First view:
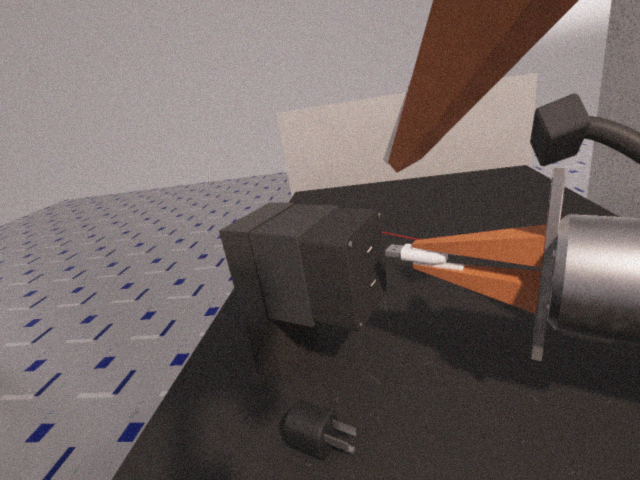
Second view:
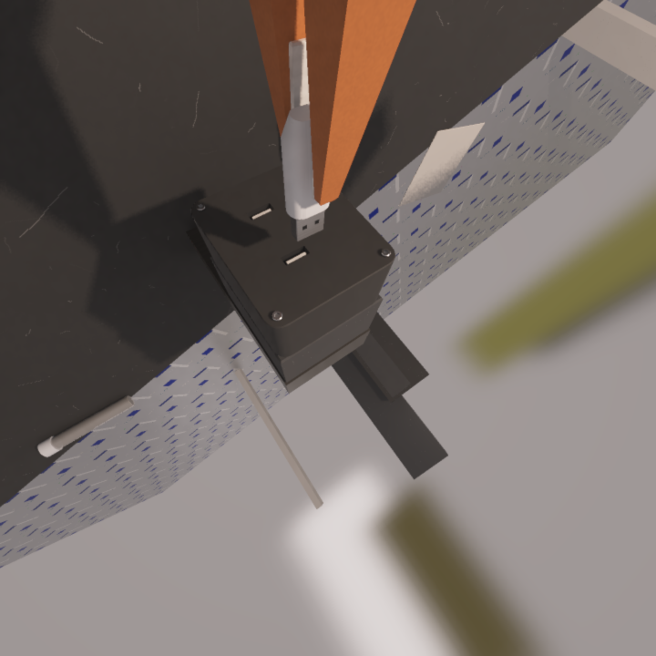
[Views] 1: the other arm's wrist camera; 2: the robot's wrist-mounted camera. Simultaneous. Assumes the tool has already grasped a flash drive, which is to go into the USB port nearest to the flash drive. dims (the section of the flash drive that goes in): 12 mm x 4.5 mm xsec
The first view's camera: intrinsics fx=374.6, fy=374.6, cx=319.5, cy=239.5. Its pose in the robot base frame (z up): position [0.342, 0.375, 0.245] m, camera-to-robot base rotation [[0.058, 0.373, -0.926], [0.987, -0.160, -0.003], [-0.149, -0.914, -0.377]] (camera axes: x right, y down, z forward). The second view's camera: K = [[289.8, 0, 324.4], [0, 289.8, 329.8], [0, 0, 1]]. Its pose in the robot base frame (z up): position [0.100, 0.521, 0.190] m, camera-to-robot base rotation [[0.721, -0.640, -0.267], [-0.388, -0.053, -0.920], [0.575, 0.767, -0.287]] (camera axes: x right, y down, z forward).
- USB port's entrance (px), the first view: (370,250)
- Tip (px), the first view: (388,250)
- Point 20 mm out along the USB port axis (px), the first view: (395,252)
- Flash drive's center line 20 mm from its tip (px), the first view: (414,253)
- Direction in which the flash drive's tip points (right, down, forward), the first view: [-0.86, -0.10, 0.51]
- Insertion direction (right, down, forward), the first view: [-0.87, -0.06, 0.49]
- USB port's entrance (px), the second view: (295,255)
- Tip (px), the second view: (307,231)
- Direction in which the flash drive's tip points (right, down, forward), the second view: [-0.06, 0.42, 0.91]
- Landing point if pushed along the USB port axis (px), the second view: (307,257)
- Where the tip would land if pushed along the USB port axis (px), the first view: (368,248)

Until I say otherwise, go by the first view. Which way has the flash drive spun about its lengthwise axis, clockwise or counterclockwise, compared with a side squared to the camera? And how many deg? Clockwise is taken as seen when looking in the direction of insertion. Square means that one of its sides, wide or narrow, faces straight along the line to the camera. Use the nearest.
Hard to tell from this view: somewhere between 6.0° counterclockwise and 35.0° counterclockwise. I'd look again from closer, or from another side.

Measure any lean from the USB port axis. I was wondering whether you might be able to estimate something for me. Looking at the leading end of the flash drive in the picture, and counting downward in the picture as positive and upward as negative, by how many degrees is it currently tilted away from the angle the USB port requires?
-2.1°

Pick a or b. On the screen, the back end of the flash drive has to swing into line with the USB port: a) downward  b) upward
b

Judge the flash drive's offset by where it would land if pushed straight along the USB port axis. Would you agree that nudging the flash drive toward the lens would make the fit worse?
Yes

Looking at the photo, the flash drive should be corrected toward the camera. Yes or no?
No

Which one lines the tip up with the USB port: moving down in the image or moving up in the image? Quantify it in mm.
1.6 mm down

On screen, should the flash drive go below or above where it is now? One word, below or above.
below
